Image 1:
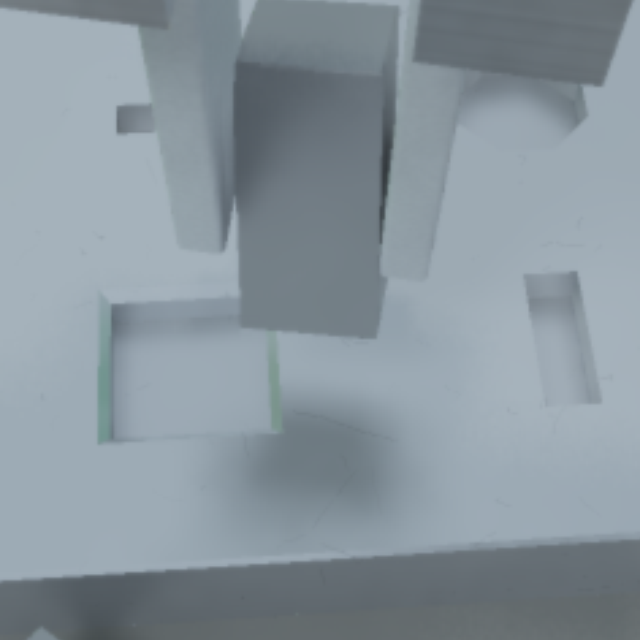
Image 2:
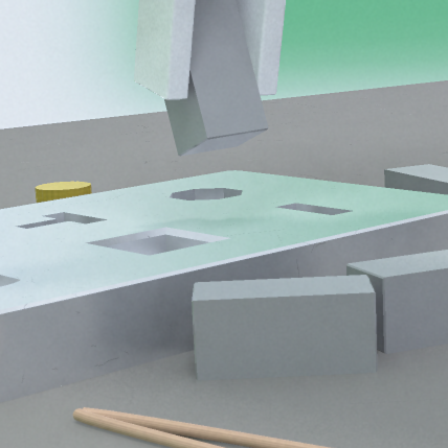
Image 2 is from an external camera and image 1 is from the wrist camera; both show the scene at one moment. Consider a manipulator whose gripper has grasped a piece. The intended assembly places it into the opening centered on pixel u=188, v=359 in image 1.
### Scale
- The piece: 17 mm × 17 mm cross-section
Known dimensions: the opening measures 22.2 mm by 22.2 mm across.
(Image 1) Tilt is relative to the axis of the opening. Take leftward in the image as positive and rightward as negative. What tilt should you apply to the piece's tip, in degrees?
-2°

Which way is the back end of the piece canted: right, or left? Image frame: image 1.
It's canted right.

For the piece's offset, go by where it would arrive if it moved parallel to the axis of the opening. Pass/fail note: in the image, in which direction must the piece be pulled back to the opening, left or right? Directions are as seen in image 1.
Left

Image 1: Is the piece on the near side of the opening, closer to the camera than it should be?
Yes

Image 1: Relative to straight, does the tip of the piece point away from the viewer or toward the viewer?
toward

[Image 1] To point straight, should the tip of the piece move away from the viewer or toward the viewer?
away

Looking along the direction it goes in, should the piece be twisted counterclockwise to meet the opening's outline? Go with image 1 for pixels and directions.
Yes.

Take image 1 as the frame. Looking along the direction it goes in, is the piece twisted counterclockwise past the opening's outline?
No.

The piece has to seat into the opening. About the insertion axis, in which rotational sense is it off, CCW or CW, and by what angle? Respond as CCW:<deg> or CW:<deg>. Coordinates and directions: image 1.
CW:12
